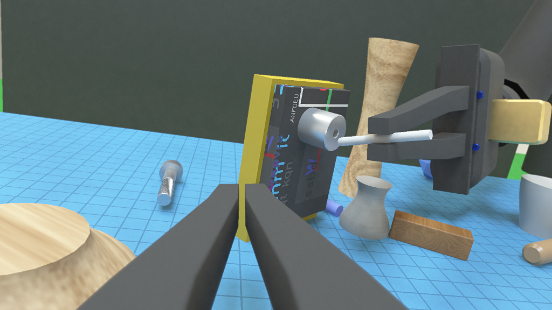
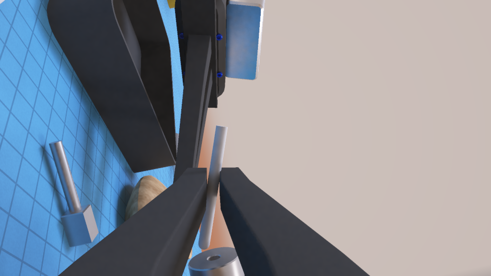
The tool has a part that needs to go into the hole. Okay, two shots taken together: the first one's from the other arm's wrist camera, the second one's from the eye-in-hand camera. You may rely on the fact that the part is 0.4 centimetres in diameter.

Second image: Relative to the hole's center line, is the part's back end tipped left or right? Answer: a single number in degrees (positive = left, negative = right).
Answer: -19.7
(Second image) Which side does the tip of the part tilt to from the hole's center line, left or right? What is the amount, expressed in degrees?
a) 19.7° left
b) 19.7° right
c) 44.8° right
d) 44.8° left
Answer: a
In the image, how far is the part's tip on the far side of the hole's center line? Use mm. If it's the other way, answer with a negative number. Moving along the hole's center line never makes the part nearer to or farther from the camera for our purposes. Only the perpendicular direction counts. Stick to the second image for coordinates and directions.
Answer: 2.0
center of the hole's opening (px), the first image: (336, 133)
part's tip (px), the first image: (338, 142)
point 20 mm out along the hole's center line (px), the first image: (372, 144)
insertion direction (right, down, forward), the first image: [-0.74, -0.29, 0.61]
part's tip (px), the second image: (203, 249)
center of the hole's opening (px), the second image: (213, 257)
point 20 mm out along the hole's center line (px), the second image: (202, 202)
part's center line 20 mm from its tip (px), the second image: (211, 193)
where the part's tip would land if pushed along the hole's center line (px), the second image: (204, 257)
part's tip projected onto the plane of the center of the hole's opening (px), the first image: (332, 140)
